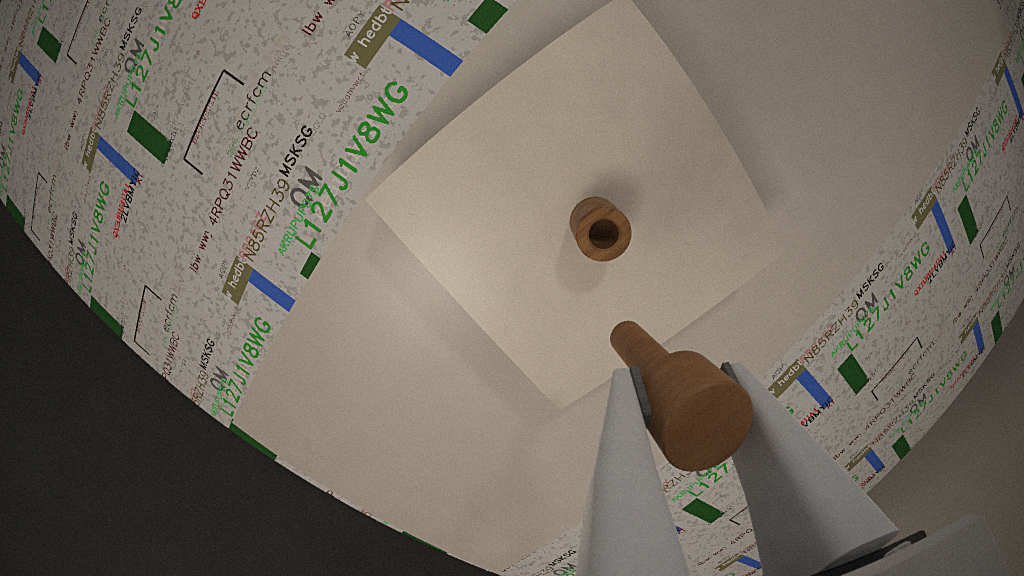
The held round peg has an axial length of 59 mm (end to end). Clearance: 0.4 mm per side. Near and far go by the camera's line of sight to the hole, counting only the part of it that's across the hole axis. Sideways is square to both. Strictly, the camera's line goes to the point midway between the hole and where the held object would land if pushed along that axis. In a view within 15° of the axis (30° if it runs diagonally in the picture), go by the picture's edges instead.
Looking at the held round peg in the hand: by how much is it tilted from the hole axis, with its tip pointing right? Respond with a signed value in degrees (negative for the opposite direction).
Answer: -8
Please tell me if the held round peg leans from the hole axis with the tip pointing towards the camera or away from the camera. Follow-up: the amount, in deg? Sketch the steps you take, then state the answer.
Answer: If it were straight, the held round peg would be seen about 32° from end-on
It's seen about 26° from end-on
Its back end leans 32 - 26 = 6° towards the camera, so its tip points away from the camera
Answer: away, 6°
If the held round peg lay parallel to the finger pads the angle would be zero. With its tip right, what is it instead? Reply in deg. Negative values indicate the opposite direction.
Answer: -3
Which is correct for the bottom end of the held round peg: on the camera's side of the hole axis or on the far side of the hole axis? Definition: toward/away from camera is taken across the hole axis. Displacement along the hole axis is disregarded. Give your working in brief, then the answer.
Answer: Tip at [626, 337], hole at [604, 234]
Gap along the axis ≈ 39.8 mm
Pushed straight in, it lands at [604, 289]
Its miss has a component of 47.1 px away from the camera
Scale that way ≈ 2.39 px/mm
Offset = 47.1 / 2.39 = 19.7 mm
Answer: far side
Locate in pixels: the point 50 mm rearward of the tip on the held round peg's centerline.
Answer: [693, 410]
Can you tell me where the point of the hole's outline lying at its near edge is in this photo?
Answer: [596, 222]
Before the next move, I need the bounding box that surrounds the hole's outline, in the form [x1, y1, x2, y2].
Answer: [589, 219, 619, 249]
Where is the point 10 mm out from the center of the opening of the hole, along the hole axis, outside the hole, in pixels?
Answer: [609, 242]
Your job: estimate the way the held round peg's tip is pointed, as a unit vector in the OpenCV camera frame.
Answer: [-0.05, -0.21, 0.98]
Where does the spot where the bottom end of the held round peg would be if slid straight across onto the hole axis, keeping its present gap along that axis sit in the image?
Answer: [629, 270]
